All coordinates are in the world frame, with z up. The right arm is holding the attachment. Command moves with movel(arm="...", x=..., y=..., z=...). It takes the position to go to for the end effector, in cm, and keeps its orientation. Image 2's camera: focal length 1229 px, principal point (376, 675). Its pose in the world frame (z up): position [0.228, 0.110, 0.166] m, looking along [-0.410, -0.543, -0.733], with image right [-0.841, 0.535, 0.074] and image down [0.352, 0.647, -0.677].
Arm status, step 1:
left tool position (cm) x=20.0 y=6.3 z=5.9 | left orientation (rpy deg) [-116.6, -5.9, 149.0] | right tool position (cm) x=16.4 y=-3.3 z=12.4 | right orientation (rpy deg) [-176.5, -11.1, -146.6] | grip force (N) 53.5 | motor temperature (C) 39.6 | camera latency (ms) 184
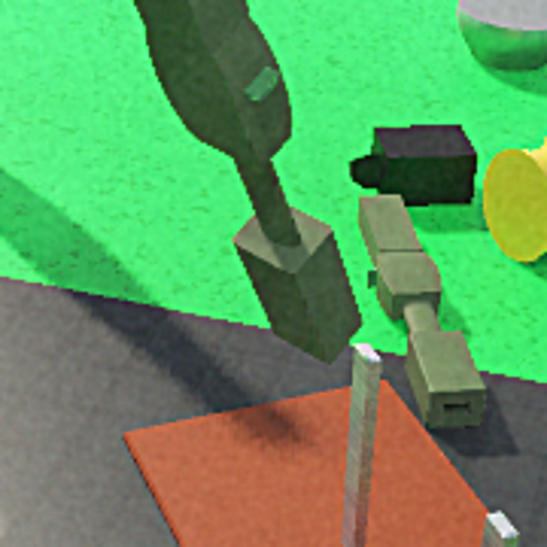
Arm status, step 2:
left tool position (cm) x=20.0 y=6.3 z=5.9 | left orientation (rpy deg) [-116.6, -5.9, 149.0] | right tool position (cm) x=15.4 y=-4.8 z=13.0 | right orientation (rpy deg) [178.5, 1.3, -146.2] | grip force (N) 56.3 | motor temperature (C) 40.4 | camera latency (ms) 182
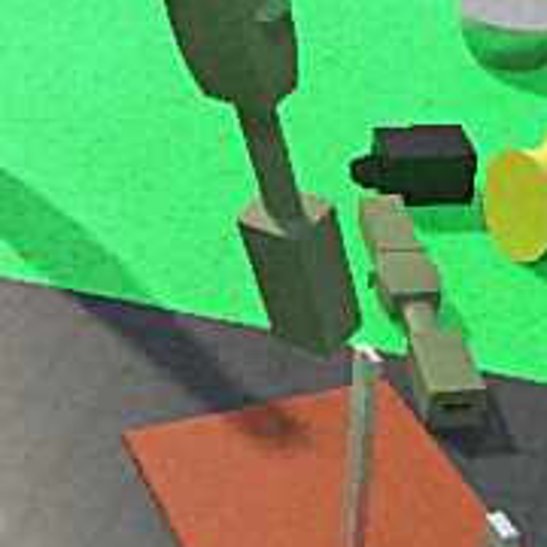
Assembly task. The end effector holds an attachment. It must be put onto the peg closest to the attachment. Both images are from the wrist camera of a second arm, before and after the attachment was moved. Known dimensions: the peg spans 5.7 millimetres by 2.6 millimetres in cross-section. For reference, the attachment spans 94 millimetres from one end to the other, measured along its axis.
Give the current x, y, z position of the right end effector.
x=15.4 y=-4.8 z=13.0

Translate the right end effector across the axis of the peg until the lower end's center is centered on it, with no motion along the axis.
movel(arm="right", x=14.8, y=-4.2, z=13.0)

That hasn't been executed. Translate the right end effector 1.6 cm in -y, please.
movel(arm="right", x=15.4, y=-6.4, z=13.0)
